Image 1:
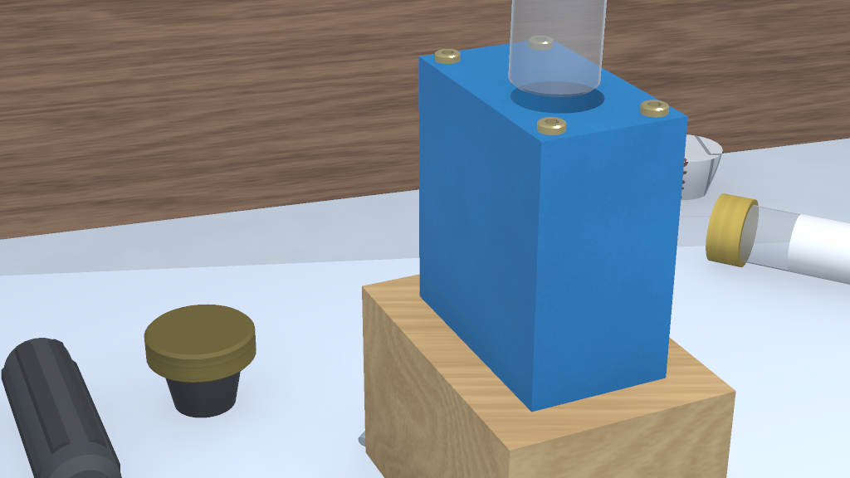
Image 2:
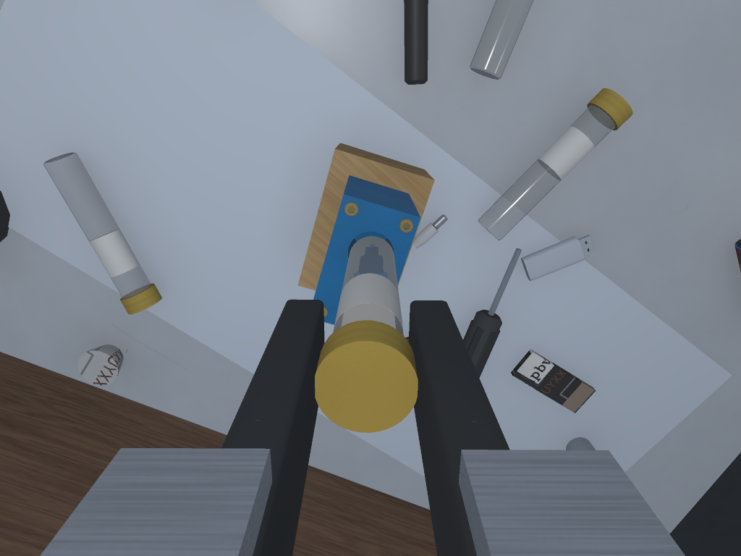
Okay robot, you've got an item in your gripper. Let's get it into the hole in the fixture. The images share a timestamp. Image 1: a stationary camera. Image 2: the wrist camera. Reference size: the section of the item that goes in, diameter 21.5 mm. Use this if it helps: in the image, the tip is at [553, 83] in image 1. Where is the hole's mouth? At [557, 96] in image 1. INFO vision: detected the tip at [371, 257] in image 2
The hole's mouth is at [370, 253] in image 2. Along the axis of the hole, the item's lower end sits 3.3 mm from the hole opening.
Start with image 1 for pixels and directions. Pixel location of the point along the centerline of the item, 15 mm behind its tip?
[557, 21]
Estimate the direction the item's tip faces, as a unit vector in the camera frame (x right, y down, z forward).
[-0.02, 0.90, 0.43]
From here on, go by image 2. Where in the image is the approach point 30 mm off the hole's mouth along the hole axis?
[371, 274]
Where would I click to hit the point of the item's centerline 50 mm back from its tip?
[370, 294]
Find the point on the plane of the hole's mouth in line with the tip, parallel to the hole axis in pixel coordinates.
[371, 255]
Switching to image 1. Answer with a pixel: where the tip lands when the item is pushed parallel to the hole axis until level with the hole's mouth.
[553, 96]
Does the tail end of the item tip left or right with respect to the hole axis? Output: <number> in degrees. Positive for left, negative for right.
-1
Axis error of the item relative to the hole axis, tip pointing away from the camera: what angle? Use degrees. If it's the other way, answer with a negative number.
0
